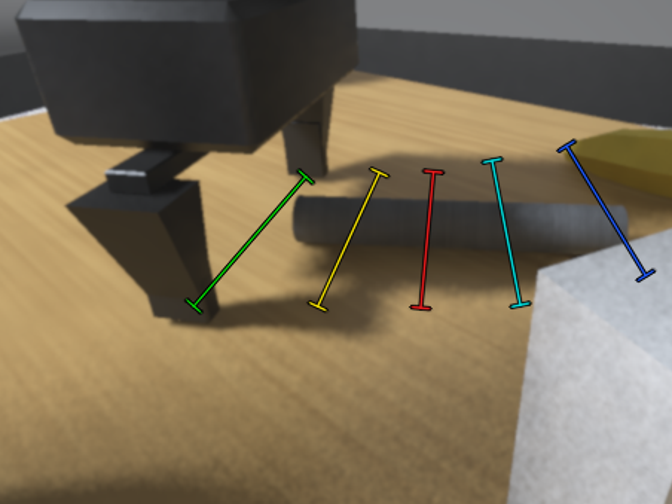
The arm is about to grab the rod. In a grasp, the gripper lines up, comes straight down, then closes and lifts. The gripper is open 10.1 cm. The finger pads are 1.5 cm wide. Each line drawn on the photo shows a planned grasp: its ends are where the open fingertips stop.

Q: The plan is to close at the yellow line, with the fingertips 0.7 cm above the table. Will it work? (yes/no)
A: yes
